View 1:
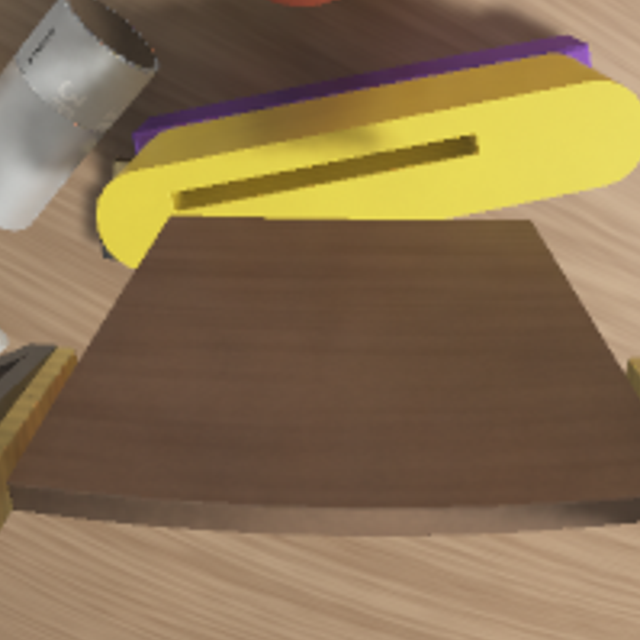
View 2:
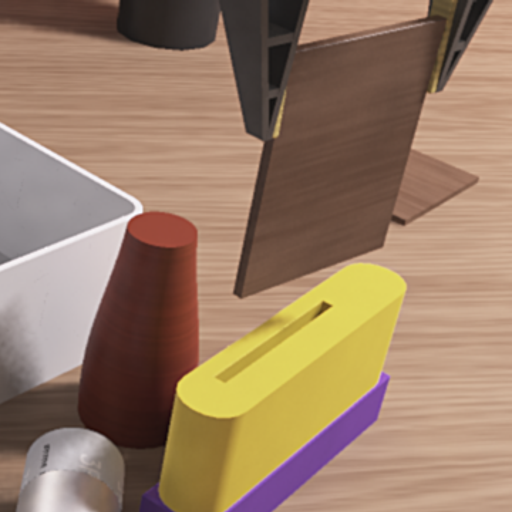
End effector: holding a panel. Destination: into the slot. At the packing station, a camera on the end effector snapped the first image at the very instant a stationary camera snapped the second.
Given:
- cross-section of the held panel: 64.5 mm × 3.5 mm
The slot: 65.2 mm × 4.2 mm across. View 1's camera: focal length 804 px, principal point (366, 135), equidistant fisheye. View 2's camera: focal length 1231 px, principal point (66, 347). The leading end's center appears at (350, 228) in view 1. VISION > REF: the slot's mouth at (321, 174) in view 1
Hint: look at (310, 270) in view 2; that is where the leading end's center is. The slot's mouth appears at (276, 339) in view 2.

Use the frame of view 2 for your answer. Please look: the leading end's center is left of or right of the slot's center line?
right
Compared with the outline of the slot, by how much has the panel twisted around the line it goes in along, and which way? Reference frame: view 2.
Clockwise, 12°.
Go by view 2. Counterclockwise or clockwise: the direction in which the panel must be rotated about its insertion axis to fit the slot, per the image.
counterclockwise
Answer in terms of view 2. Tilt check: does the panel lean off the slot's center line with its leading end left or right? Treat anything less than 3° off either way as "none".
none
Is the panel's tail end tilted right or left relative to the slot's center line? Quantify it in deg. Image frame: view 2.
0°
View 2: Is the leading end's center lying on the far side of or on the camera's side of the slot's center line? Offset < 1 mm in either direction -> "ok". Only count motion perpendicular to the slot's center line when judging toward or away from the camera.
far side
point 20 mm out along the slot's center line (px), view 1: (318, 205)
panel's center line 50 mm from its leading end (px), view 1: (350, 372)
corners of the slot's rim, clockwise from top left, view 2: (213, 376), (322, 300), (333, 305), (224, 382)
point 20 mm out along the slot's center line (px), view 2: (288, 287)
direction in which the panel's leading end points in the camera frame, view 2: [-0.10, 0.82, 0.57]
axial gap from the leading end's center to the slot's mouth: 25.8 mm
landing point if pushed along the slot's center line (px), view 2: (294, 337)
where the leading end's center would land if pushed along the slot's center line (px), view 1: (350, 185)
